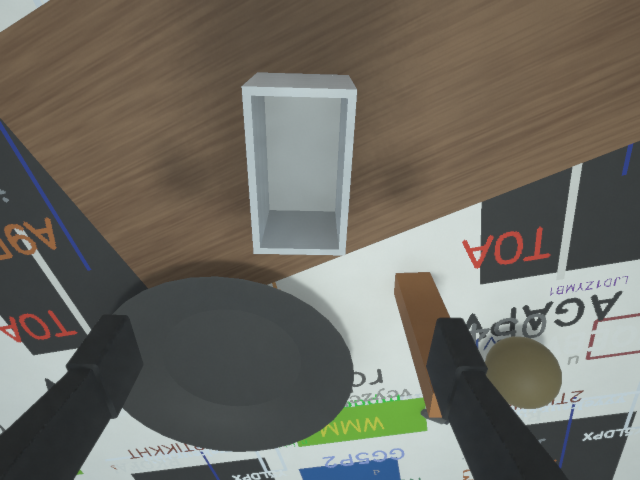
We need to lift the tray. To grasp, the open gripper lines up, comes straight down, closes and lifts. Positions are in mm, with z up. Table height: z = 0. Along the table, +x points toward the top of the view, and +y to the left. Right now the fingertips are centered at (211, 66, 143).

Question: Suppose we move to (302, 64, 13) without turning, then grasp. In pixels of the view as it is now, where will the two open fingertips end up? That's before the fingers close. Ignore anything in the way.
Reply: (199, 38) and (396, 42)

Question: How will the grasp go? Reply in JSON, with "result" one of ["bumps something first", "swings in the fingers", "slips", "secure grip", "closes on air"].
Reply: {"result": "closes on air"}
